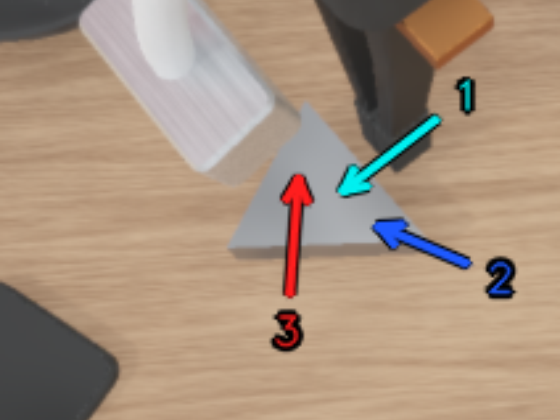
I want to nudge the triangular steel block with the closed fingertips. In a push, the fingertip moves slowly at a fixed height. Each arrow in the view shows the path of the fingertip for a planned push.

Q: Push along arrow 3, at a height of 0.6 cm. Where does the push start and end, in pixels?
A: From [289, 293] to [298, 179]

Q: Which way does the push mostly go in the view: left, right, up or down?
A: up

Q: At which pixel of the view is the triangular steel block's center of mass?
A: [323, 202]

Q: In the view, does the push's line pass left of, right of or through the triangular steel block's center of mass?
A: Left of it

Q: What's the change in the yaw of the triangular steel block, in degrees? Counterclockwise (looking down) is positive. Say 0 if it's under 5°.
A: -55
